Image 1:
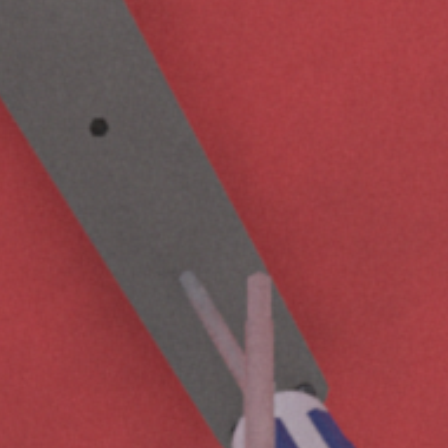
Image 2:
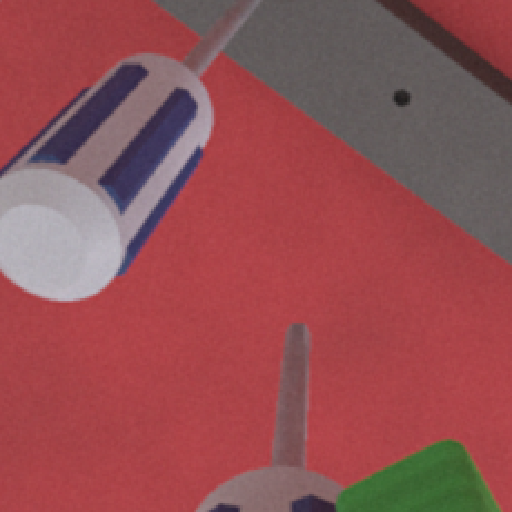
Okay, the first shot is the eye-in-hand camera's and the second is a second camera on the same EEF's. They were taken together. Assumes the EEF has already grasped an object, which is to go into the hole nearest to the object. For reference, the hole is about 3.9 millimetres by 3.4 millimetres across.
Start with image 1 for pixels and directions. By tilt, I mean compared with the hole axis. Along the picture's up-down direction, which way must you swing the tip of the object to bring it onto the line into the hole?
Downward
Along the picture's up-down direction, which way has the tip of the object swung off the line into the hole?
Upward
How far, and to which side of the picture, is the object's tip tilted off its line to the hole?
16° to the right
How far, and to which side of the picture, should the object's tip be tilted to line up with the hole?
16° to the left
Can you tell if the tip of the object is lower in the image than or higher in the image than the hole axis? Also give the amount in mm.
higher, 3.2 mm
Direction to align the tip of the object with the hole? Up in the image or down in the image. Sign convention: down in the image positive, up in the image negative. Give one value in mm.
3.2
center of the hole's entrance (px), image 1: (98, 127)
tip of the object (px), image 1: (259, 282)
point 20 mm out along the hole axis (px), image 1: (120, 163)
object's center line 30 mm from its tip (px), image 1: (259, 421)
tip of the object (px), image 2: (297, 332)
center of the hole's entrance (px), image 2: (401, 98)
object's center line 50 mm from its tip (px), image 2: (287, 468)
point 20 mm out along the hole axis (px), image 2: (388, 135)
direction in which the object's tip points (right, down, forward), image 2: [-0.03, -0.28, 0.96]
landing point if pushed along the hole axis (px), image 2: (377, 126)
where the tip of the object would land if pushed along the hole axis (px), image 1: (135, 106)
